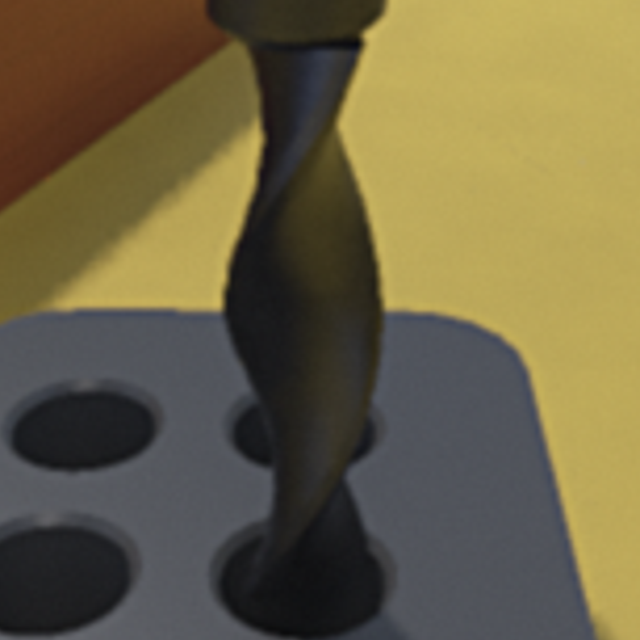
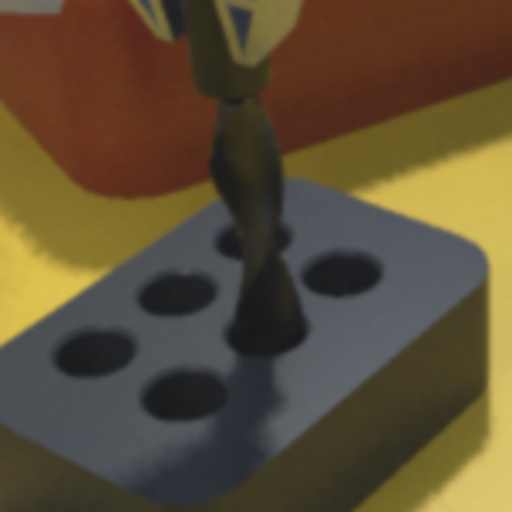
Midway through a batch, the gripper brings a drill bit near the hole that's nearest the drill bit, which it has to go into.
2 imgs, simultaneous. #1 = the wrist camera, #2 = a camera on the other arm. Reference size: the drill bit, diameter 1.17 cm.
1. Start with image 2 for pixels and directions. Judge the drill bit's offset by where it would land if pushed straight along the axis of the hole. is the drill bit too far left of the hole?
no
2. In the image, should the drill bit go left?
Yes
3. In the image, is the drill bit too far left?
No
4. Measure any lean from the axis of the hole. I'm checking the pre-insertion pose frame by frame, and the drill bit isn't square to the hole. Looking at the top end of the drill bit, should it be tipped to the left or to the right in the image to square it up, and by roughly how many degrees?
To the right, about 2°
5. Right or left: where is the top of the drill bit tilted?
left
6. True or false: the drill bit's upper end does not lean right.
true
